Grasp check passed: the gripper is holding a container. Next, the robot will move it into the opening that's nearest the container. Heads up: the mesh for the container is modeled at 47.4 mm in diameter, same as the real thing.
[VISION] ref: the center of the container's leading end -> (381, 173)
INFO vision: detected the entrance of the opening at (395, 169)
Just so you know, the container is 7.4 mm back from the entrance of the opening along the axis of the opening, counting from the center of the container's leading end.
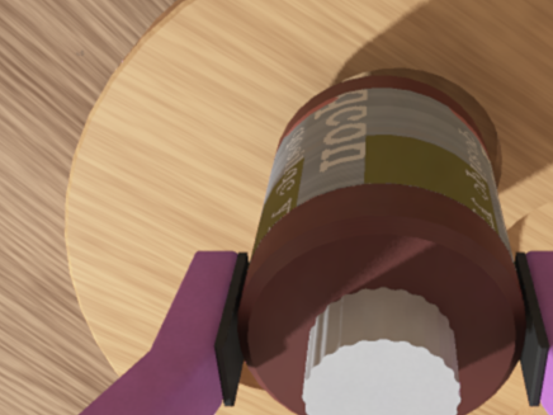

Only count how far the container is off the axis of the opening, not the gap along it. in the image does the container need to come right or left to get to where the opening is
right
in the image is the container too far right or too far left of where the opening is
too far left
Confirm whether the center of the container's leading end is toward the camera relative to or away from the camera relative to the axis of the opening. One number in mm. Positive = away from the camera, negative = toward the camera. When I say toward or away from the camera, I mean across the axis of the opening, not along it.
-3.1
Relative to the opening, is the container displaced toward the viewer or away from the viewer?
Toward the viewer
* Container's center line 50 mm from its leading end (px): (381, 316)
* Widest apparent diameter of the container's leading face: 195 px
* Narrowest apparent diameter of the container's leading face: 171 px
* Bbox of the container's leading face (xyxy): [284, 81, 479, 253]
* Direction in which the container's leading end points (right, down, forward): [0.00, -0.58, 0.81]
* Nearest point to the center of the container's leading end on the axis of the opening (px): (396, 185)
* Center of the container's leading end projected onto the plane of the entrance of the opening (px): (381, 157)
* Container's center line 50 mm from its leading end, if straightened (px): (381, 317)
